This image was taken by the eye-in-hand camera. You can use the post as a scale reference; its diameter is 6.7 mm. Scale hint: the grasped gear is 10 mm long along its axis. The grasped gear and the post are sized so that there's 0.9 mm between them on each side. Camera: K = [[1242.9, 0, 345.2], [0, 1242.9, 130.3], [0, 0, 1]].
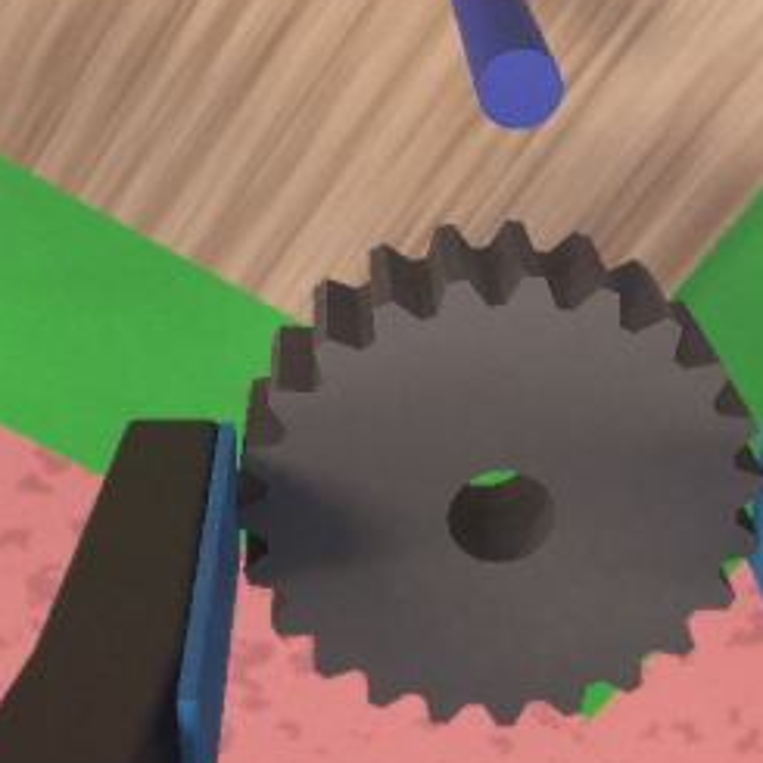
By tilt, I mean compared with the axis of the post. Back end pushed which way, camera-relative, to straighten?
Away from the camera.

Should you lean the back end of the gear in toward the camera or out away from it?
away

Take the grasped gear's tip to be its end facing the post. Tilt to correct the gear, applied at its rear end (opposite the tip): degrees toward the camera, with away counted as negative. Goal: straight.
-3°

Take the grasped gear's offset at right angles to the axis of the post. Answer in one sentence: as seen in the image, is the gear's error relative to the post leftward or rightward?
Its error is leftward.

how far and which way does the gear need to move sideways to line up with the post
9.4 mm right

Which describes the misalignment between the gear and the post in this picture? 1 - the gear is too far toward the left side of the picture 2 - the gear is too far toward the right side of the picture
1

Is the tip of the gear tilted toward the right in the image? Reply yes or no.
no

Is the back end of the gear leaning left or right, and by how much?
Right, 2°

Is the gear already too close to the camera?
No

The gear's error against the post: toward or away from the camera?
Away

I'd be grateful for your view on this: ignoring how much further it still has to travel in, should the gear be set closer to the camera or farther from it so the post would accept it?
closer
